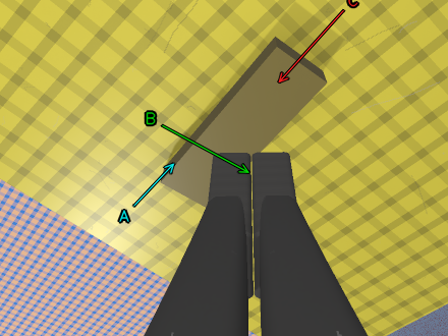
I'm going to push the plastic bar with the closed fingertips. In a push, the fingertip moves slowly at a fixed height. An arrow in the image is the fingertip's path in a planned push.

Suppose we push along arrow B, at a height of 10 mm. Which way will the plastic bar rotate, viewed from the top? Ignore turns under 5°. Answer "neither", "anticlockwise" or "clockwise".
anticlockwise
